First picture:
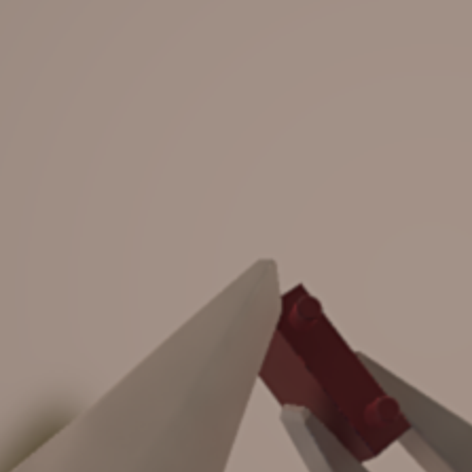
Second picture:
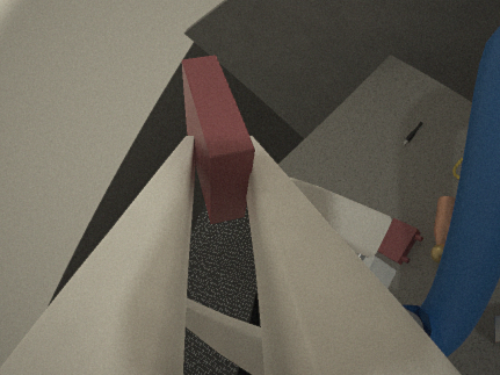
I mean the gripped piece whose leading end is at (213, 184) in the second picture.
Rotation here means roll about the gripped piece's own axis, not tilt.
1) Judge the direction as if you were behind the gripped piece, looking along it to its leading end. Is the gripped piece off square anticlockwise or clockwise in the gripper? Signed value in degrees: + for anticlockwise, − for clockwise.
13
